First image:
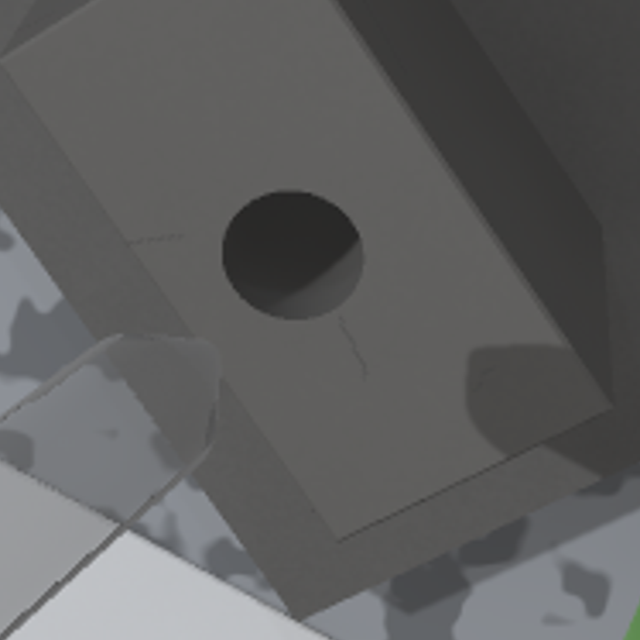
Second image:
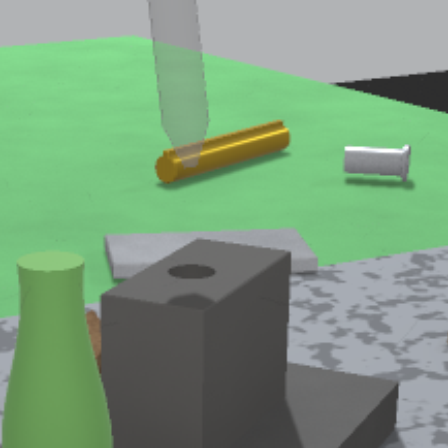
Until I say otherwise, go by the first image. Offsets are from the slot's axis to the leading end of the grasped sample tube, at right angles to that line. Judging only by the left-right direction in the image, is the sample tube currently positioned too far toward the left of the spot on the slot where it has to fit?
Yes
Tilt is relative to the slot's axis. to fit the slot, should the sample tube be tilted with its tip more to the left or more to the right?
left
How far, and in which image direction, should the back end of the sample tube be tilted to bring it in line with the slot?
18° to the right
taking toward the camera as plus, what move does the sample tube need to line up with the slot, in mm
-0.9 mm
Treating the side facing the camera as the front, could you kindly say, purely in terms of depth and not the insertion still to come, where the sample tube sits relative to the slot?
In front of it
